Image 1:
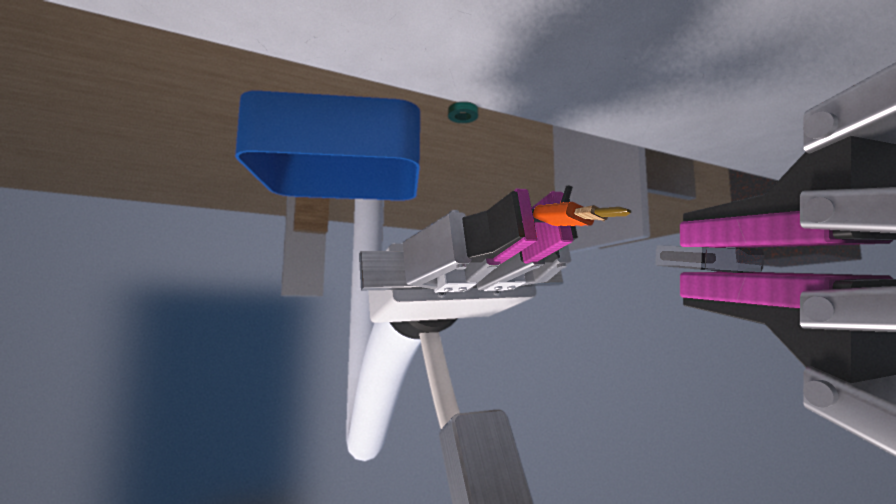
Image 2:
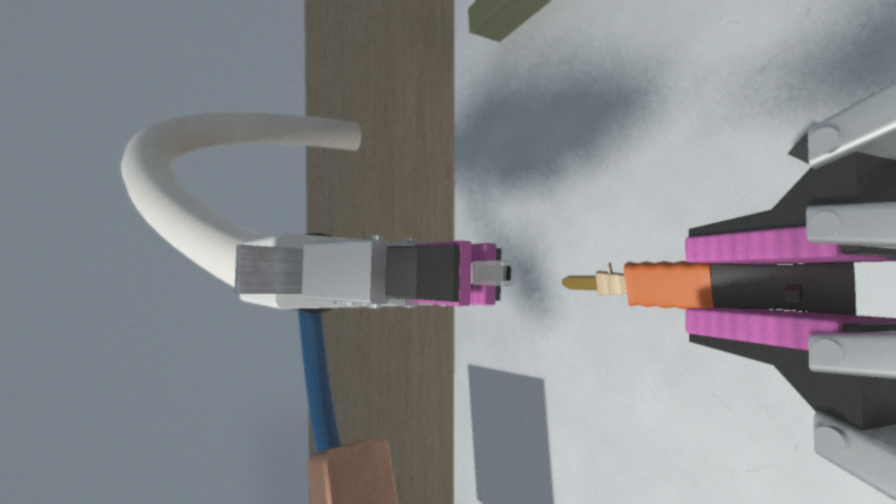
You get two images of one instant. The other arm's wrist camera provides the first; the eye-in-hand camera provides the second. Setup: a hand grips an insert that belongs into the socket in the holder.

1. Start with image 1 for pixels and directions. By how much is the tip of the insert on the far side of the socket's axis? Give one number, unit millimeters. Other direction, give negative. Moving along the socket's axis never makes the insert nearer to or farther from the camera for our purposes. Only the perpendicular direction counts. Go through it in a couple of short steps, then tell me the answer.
Image 1: tip at [629, 211], socket at [666, 255]
Image 2: tip at [562, 282], socket at [508, 273]
Let g be the gap along the axis, d the offset away from image 1's camera, and s the offset downward in image 1
s ≈ -13.0 mm
In image 1 it looks 11.1 mm out along the axis: 0.76 g - 0.65 d - 0.04 s = 11.1
In image 2 it looks 2.9 mm across the axis (down is positive): -1.0 d - 0.04 s = 2.9
Solving: g = 11.9 mm, d = -2.4 mm
=> -2.4
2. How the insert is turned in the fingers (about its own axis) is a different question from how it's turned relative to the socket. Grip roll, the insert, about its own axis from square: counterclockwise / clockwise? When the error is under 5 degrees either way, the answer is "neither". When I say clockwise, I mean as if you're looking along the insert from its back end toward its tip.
counterclockwise
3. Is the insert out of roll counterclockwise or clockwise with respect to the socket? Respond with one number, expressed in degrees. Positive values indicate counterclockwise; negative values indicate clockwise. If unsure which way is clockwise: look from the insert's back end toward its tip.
17
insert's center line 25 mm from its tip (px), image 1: [575, 214]
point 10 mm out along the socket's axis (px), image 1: [638, 253]
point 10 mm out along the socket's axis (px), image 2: [534, 273]
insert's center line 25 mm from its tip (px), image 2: [640, 284]
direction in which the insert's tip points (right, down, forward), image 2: [-0.68, 0.02, 0.74]
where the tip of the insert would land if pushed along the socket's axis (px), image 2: [532, 281]
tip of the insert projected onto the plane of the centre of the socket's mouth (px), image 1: [662, 209]
